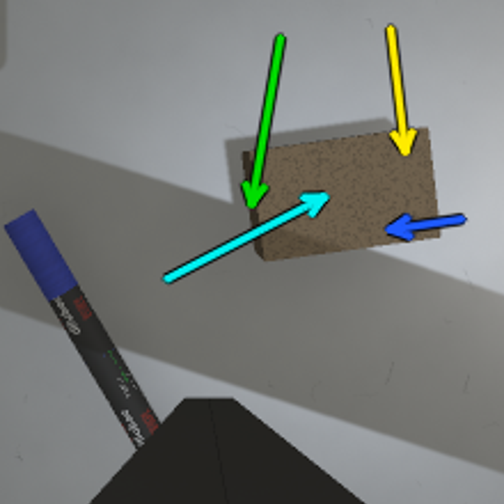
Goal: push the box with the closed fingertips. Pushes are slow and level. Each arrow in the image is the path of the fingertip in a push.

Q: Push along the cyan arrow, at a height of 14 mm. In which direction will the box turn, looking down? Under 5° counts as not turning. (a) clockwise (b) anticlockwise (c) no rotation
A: c
